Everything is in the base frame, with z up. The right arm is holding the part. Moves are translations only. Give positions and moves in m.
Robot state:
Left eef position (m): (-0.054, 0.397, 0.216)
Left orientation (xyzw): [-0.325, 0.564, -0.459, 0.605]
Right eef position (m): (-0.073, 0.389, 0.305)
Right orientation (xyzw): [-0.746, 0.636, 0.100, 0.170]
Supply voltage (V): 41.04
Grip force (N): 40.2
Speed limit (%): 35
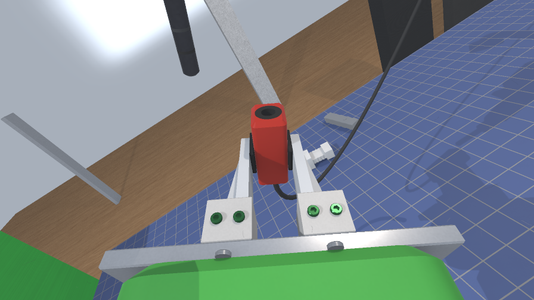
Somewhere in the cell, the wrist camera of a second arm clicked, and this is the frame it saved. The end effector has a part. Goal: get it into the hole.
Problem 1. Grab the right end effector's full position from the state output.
(-0.073, 0.389, 0.305)
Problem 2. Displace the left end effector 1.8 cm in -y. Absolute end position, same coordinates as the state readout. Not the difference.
(-0.054, 0.379, 0.216)
